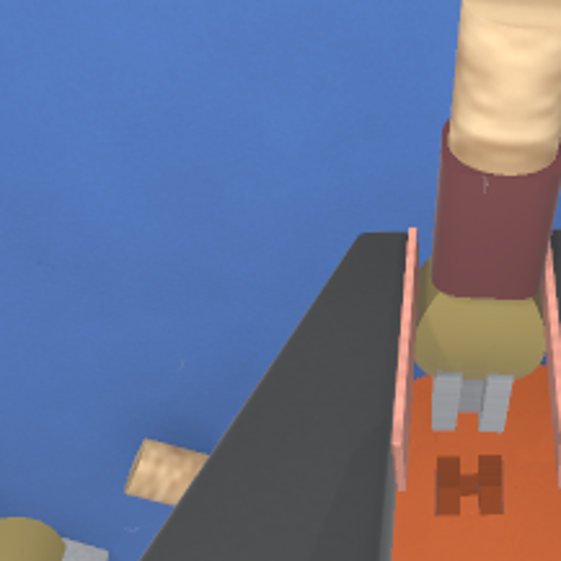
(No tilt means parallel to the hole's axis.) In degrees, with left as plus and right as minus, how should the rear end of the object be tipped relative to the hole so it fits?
+6°
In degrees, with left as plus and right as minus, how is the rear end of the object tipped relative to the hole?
-6°
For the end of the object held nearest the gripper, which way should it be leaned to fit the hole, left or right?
left
